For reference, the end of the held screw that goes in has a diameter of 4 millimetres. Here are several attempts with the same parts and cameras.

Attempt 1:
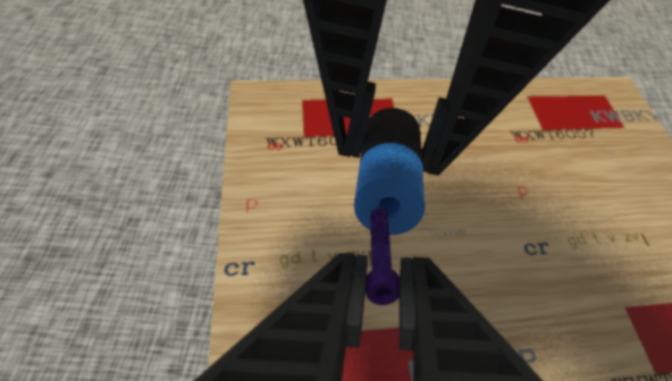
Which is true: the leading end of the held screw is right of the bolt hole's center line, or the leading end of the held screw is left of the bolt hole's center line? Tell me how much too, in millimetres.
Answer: 2.1 mm left
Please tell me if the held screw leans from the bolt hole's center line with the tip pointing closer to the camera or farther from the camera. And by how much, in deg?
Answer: 0.4° closer
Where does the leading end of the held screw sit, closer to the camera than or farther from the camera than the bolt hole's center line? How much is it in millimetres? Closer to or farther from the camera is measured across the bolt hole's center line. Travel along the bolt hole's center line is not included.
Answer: 1.6 mm farther
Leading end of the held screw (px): (378, 214)
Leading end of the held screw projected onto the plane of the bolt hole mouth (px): (379, 212)

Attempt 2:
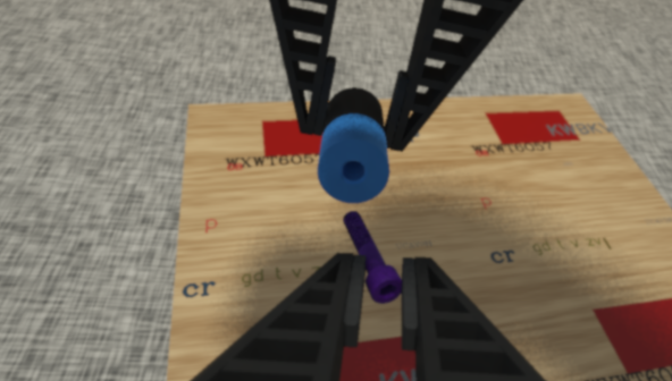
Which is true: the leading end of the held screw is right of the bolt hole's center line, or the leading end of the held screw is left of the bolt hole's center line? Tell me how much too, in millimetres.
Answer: 0.3 mm left
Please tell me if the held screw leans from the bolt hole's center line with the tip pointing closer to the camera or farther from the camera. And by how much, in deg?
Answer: 3.7° closer
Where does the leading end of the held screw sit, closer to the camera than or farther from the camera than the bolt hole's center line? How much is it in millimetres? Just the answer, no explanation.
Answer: 9.4 mm farther
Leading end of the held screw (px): (351, 217)
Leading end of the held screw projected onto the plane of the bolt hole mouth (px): (351, 210)

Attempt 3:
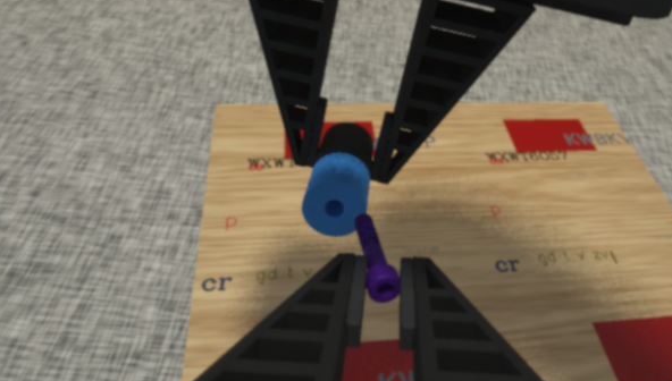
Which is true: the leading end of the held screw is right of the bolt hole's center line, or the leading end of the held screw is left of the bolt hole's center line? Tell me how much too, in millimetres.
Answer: 6.8 mm right
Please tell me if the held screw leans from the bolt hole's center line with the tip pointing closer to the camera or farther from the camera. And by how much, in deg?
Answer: 4.0° farther
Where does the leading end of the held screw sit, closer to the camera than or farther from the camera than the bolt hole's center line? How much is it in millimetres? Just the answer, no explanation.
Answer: 4.7 mm closer
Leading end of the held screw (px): (363, 220)
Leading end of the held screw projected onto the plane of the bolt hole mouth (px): (365, 197)

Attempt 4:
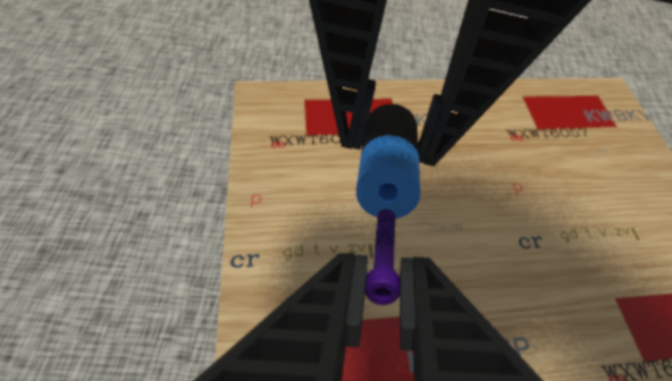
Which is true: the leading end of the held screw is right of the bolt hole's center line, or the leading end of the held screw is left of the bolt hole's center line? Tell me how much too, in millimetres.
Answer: 0.2 mm left
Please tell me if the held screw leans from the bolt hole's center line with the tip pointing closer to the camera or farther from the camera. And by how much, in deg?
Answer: 0.0°
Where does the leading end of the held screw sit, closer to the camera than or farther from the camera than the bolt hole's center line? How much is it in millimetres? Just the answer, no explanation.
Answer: 1.9 mm closer
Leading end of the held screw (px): (386, 215)
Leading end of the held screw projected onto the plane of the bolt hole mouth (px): (387, 186)

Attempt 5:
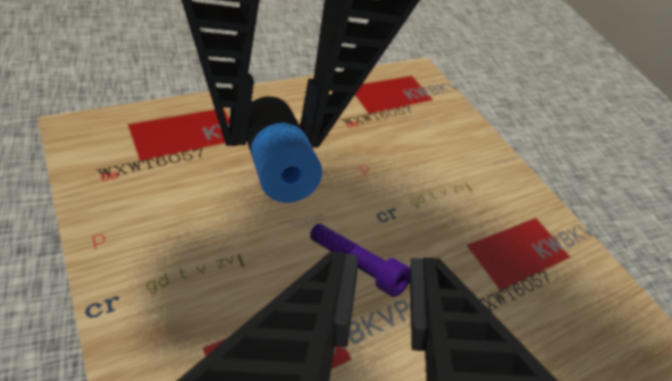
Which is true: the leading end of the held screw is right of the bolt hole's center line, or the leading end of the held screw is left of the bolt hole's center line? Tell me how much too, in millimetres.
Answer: 0.1 mm right
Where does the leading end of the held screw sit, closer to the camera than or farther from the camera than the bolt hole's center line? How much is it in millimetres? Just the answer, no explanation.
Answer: 0.1 mm closer
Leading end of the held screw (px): (316, 231)
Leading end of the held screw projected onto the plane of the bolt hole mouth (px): (291, 175)

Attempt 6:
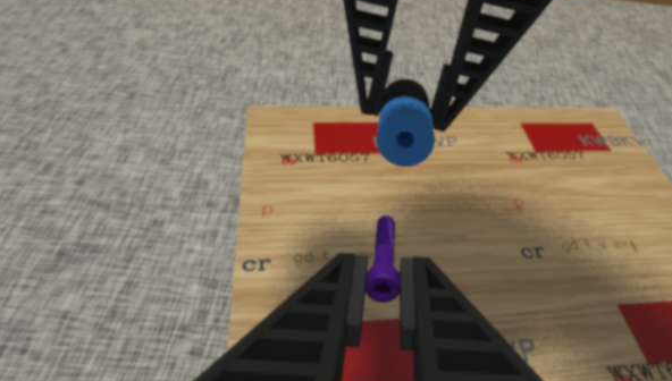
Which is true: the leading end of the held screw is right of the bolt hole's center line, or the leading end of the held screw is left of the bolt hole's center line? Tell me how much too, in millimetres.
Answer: 4.4 mm left
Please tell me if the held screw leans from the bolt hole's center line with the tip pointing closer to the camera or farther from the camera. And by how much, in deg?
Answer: 0.0°
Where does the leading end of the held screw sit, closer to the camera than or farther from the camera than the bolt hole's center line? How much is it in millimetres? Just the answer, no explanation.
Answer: 7.2 mm farther
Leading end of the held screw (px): (385, 222)
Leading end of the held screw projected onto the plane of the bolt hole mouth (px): (388, 165)

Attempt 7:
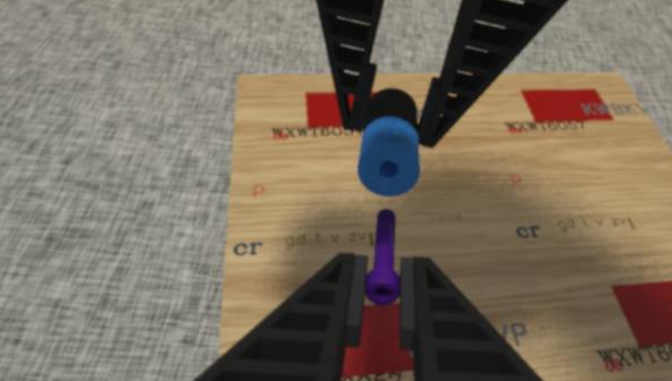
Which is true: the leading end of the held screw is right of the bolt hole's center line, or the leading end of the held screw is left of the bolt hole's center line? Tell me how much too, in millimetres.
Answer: 0.0 mm
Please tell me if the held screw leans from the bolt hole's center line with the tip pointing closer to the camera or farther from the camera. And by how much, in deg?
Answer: 0.0°
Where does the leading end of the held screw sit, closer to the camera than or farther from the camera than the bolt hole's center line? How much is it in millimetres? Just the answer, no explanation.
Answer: 0.0 mm
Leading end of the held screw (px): (386, 215)
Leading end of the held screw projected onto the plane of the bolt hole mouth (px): (388, 170)

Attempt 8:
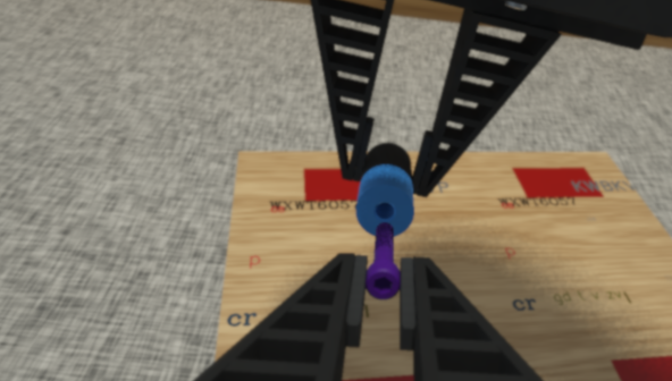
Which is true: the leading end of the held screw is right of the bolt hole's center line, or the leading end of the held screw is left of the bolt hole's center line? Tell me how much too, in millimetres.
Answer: 0.2 mm right
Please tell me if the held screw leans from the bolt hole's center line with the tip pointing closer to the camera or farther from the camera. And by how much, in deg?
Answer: 3.4° farther
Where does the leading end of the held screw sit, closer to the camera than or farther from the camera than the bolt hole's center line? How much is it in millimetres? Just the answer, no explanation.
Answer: 6.4 mm closer
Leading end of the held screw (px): (384, 230)
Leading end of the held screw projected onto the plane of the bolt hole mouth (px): (387, 189)
